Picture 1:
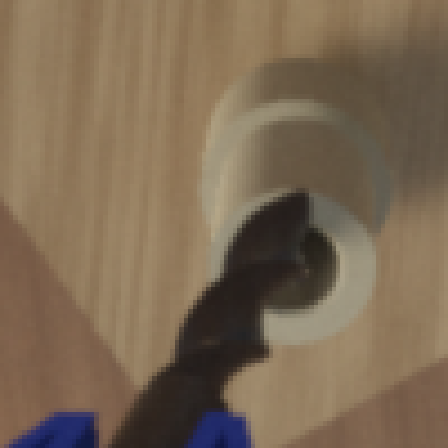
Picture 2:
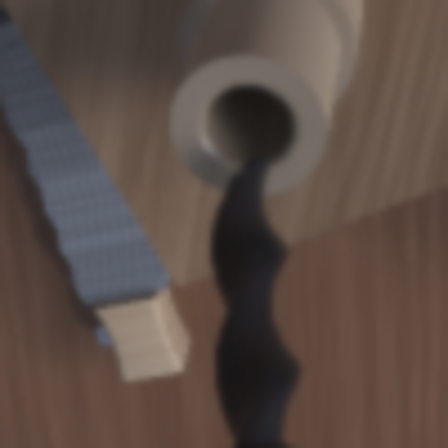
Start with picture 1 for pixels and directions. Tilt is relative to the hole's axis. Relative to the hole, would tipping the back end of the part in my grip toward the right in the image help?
Yes
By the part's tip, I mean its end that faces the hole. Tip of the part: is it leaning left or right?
Right.
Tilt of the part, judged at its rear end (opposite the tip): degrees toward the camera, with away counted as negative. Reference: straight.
2°
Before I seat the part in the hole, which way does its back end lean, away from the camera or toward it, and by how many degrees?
Toward the camera, by 2 degrees.
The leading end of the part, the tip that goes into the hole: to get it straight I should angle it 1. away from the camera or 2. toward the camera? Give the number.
2
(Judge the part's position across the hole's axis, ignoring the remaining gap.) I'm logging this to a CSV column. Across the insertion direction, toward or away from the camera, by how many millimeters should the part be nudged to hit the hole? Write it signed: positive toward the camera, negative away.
-5.5
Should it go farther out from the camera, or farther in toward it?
Farther out from the camera, 5.5 mm.
